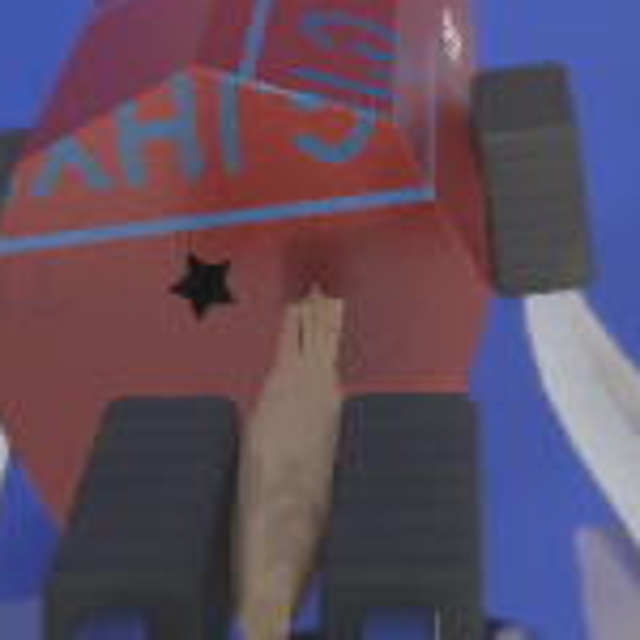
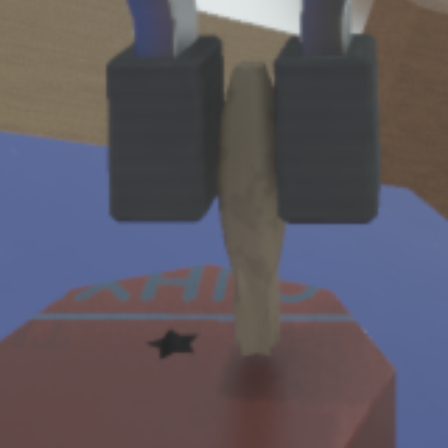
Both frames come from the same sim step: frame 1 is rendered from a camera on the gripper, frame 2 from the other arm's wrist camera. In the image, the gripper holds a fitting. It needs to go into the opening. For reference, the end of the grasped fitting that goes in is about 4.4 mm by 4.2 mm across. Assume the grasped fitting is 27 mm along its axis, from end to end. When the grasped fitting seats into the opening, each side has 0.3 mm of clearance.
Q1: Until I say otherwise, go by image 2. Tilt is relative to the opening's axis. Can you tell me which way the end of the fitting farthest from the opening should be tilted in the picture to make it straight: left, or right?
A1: Right

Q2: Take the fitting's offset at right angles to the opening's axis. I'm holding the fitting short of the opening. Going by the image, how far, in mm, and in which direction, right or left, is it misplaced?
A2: 8.2 mm, right

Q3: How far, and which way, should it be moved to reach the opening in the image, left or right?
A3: 8.2 mm left

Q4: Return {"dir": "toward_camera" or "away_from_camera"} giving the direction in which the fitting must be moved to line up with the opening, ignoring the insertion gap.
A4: {"dir": "away_from_camera"}

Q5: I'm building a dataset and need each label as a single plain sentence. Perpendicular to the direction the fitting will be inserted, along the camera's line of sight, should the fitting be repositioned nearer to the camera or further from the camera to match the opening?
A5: It should be repositioned further from the camera.

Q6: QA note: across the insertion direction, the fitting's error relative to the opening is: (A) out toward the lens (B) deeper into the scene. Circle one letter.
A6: A

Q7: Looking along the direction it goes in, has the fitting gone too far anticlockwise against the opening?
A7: No

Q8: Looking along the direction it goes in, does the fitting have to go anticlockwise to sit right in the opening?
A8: Yes

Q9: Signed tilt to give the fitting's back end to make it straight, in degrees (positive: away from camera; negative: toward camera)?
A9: -2°

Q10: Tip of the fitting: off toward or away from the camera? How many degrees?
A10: Toward, 2°
